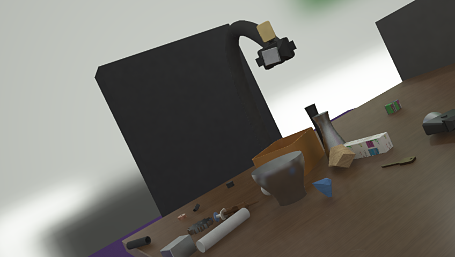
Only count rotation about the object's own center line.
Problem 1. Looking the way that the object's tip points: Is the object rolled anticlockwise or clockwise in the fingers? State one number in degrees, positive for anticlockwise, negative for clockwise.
9
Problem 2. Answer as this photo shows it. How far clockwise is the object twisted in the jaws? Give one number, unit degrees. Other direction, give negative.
9
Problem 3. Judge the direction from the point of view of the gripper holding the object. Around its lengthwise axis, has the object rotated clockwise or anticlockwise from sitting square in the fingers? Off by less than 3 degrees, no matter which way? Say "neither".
anticlockwise
